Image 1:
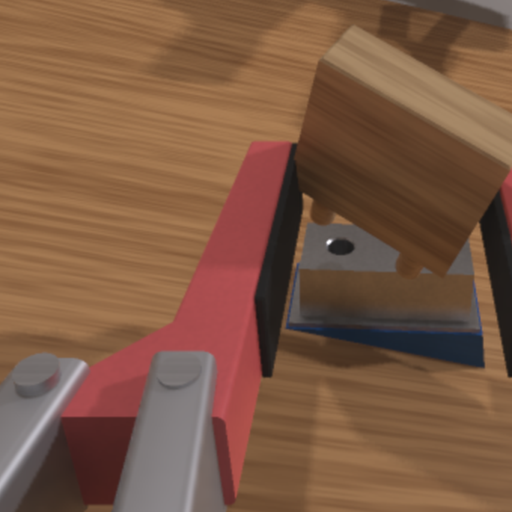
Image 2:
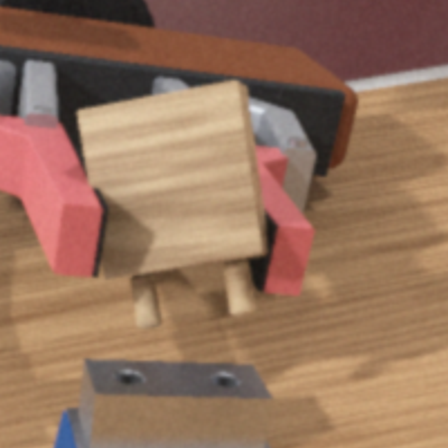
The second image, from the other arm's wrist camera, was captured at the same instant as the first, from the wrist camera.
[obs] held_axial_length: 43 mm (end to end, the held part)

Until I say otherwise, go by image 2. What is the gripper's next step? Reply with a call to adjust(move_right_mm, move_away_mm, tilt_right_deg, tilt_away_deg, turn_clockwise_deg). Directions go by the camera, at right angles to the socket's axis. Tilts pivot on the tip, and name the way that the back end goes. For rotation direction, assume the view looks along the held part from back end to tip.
adjust(-1.9, -10.1, 17, -19, -25)
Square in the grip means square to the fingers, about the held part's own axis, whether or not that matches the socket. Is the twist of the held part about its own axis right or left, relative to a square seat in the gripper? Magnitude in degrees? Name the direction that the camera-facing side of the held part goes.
left, 28.1°
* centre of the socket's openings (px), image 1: (387, 247)
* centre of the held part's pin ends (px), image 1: (364, 242)
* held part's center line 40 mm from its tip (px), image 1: (422, 104)
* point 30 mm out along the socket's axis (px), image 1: (393, 114)
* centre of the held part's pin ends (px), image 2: (196, 321)
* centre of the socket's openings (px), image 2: (177, 378)
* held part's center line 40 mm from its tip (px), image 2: (164, 112)
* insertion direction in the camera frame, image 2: [-0.12, 0.89, 0.44]
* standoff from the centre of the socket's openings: 8.0 mm
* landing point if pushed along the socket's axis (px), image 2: (190, 358)
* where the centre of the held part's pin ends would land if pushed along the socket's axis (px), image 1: (362, 276)
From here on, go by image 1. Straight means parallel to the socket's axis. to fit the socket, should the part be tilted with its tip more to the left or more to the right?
right
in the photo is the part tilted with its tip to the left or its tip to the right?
left
